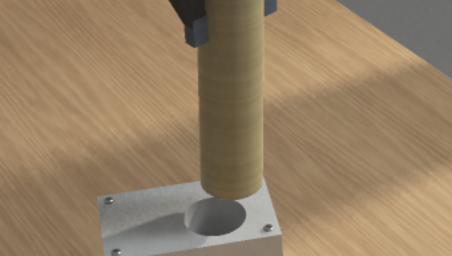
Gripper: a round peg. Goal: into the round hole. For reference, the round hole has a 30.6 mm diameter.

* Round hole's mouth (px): (214, 216)
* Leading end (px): (231, 184)
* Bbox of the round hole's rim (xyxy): [183, 197, 246, 236]
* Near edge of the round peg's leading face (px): (233, 200)
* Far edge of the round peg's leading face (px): (230, 168)
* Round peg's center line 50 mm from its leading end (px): (230, 94)
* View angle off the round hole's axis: 52°
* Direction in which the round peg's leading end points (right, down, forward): [-0.02, 0.86, 0.51]
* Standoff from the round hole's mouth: 16.3 mm
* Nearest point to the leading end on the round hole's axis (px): (212, 189)
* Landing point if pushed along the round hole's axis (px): (233, 210)
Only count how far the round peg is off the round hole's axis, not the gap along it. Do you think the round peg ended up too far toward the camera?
No
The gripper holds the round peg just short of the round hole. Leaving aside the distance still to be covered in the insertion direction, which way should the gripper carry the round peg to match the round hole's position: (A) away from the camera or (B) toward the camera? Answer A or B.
B
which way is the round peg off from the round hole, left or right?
right
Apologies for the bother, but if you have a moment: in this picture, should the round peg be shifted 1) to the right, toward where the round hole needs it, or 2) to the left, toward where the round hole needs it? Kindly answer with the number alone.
2
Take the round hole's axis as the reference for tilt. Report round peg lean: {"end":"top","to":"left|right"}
{"end":"top","to":"right"}
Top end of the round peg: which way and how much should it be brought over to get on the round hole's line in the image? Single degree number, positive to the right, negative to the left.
-3°
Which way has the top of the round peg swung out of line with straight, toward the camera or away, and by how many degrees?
Away from the camera, 2°
